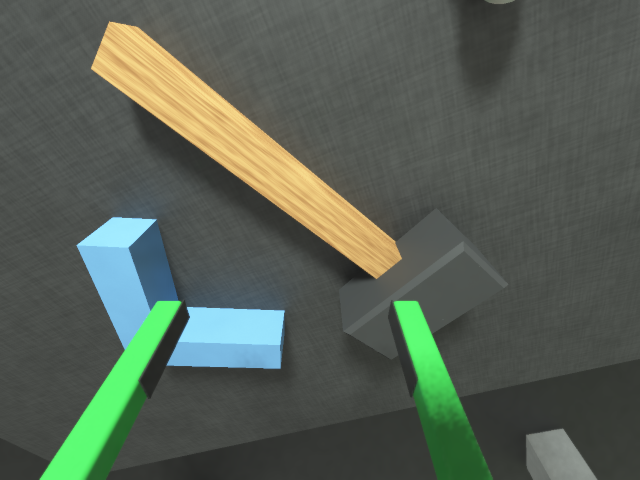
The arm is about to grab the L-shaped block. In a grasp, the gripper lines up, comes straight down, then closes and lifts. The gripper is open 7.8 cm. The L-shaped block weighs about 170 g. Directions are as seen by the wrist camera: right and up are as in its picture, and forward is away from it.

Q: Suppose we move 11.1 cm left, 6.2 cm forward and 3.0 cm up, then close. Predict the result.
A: It's held firmly, and lifts cleanly.

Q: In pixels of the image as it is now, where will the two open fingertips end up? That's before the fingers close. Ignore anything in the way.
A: (50, 234) and (181, 235)
